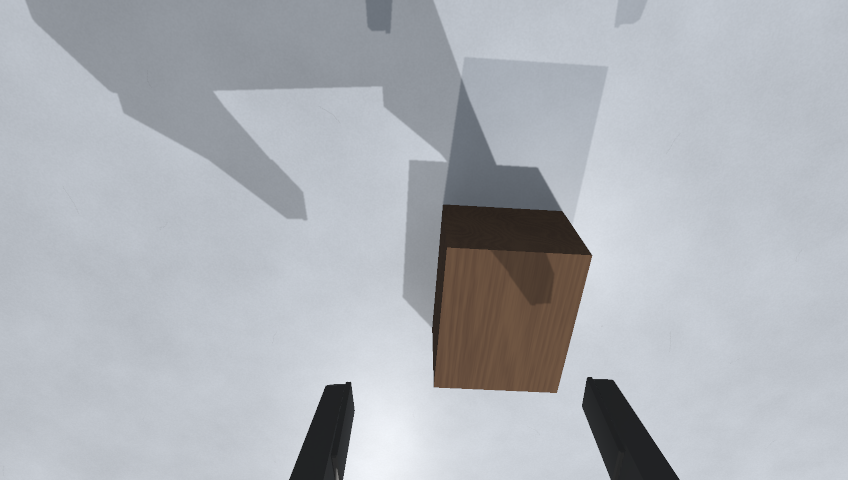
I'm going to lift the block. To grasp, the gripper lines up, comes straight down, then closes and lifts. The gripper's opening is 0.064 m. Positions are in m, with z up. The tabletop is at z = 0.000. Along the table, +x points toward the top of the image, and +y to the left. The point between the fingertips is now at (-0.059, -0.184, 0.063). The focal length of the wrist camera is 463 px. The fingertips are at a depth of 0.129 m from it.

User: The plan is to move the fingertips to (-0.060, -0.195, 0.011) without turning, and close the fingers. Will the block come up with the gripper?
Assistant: Yes.

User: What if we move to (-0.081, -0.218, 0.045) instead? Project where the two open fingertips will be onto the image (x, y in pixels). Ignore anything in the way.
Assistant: (466, 402) and (658, 399)

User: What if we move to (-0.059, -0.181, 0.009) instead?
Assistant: (364, 289) and (532, 286)

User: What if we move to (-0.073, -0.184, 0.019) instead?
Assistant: (371, 335) and (541, 331)
